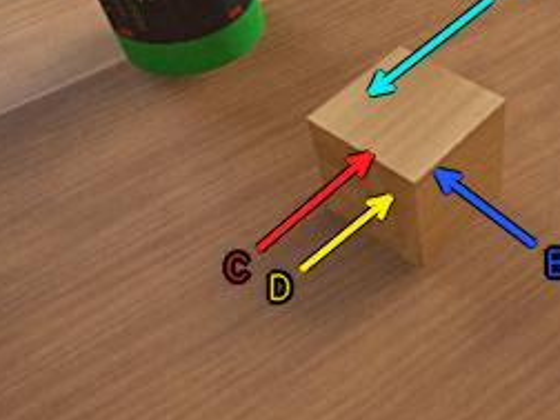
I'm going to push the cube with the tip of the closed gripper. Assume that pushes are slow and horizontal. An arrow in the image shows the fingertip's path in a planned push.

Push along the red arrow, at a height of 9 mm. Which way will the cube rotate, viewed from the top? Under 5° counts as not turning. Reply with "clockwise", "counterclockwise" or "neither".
clockwise
